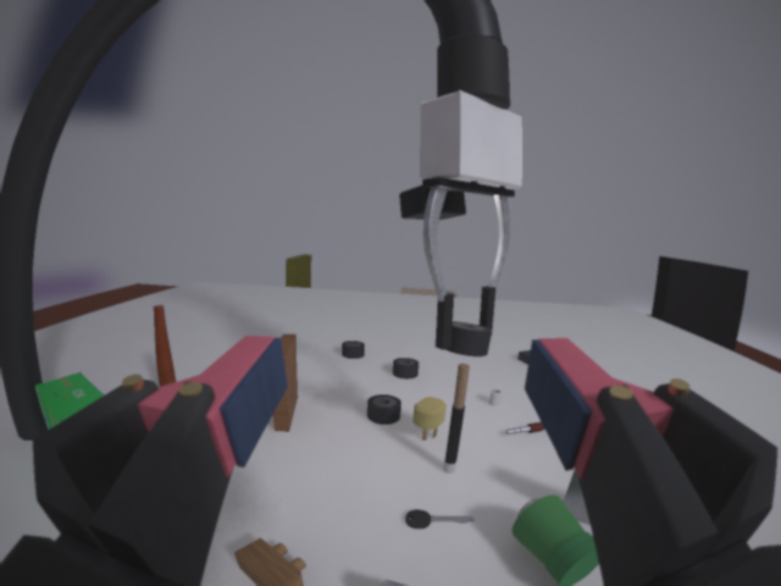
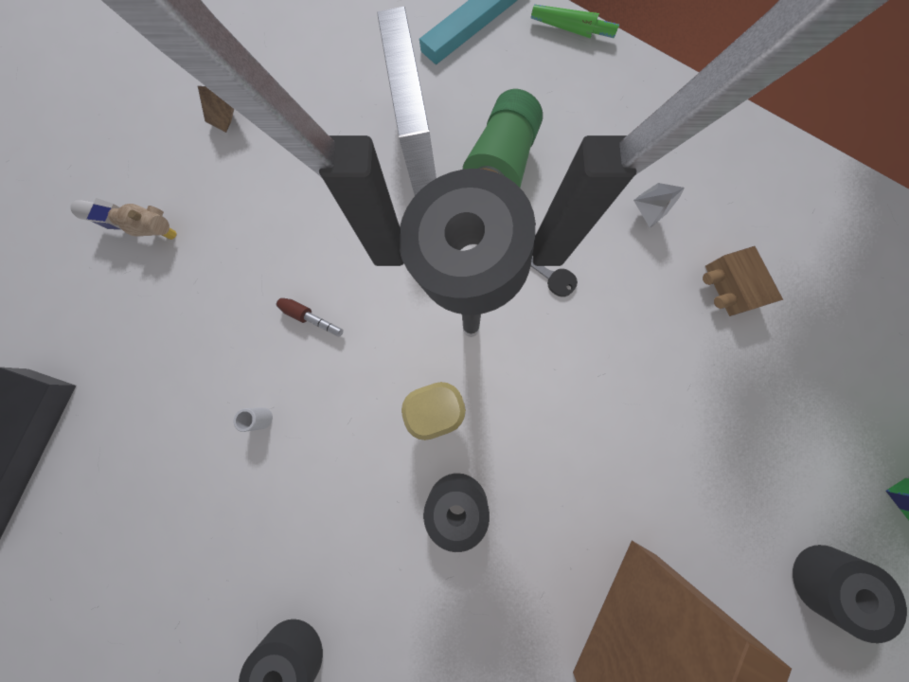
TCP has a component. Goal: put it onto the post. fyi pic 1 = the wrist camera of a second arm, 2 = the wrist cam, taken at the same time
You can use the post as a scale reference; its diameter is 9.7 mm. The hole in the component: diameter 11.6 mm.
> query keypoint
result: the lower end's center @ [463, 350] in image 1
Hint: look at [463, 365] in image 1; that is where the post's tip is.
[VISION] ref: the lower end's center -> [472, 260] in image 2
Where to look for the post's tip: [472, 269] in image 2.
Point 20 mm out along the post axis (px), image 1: [466, 342]
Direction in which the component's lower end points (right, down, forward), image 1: [-0.15, 0.98, 0.08]
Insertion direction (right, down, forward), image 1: [-0.06, 0.98, 0.17]
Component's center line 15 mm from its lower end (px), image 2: [466, 239]
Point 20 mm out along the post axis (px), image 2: [473, 244]
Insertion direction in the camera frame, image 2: [0.05, 0.18, 0.98]
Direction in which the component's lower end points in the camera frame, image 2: [0.18, 0.16, 0.97]
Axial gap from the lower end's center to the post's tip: 12.6 mm
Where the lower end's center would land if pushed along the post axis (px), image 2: [472, 274]
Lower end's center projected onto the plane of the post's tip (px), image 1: [462, 364]
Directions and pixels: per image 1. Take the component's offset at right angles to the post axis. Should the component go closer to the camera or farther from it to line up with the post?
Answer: Closer
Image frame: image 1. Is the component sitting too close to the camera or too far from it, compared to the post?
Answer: Too far
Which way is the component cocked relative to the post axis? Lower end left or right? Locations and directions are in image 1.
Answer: Left
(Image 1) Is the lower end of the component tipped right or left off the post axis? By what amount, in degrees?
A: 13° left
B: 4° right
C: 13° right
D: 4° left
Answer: D
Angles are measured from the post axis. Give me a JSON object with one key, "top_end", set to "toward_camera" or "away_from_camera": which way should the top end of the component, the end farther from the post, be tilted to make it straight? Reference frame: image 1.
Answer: {"top_end": "toward_camera"}
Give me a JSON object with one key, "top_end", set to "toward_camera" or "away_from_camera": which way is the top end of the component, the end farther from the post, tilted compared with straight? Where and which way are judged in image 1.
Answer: {"top_end": "away_from_camera"}
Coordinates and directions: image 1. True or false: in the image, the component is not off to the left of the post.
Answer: False
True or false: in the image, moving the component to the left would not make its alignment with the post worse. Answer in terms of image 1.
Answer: False
